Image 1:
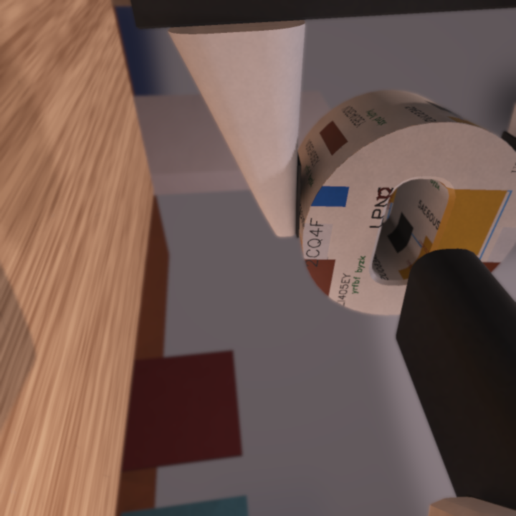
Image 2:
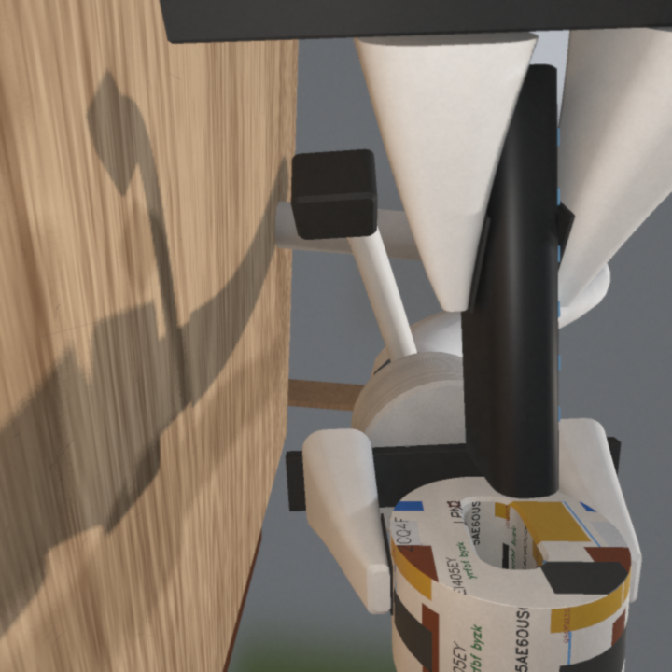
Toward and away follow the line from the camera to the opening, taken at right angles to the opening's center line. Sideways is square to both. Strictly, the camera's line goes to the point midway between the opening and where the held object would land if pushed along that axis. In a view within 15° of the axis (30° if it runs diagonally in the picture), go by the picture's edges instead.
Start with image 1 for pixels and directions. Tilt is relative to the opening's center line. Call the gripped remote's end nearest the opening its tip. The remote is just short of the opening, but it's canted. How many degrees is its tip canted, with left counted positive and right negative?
-1.8°
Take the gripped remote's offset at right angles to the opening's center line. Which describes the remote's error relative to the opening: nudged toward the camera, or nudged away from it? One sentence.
It's nudged away from the camera.
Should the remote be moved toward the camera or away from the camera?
toward the camera
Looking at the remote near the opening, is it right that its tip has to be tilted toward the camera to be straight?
Yes
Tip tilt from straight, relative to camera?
1.5° away from the camera.
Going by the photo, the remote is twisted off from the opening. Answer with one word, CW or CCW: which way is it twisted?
CCW
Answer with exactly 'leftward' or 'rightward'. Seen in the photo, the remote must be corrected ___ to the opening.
rightward
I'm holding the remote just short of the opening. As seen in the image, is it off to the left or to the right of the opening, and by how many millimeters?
To the left, 3.9 mm
